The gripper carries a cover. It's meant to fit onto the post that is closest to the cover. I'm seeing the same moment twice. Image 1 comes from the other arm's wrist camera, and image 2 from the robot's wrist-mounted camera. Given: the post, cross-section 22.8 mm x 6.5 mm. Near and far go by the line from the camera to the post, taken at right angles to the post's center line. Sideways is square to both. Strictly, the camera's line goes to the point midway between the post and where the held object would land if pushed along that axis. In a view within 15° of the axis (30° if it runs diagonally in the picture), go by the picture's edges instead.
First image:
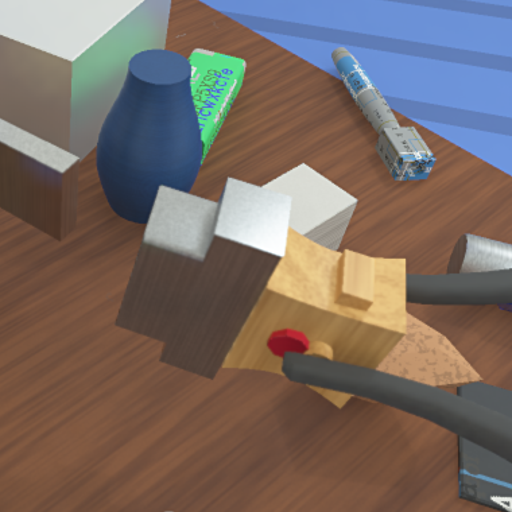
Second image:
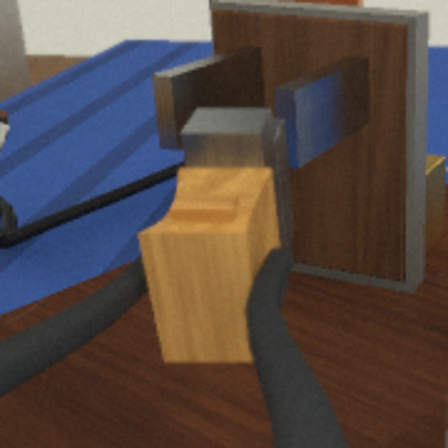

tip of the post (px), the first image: [69, 201]
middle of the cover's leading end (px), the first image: [136, 257]
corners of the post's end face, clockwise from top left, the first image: [62, 172], [79, 157], [76, 226], [60, 241]
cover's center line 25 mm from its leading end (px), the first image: [240, 292]
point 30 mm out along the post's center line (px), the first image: [178, 259]
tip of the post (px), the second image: [286, 128]
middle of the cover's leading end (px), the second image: [256, 177]
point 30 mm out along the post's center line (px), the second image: [227, 160]
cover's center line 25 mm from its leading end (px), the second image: [235, 225]
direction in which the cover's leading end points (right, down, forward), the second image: [0.00, -0.48, 0.88]
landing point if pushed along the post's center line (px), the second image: [291, 156]
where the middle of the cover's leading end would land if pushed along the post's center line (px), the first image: [71, 222]

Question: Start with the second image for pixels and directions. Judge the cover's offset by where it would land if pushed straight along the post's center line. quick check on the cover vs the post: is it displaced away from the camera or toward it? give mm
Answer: away from the camera, 3.4 mm

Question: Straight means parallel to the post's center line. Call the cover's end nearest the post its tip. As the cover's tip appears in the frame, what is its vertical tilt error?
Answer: Tip tilted up

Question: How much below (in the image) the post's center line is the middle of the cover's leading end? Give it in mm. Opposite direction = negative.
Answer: 7.4

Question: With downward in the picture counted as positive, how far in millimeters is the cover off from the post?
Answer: +7.4 mm

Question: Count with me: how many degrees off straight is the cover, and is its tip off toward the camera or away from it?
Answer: 13 degrees, away from the camera.

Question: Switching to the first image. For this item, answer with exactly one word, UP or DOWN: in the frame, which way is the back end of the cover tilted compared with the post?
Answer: UP
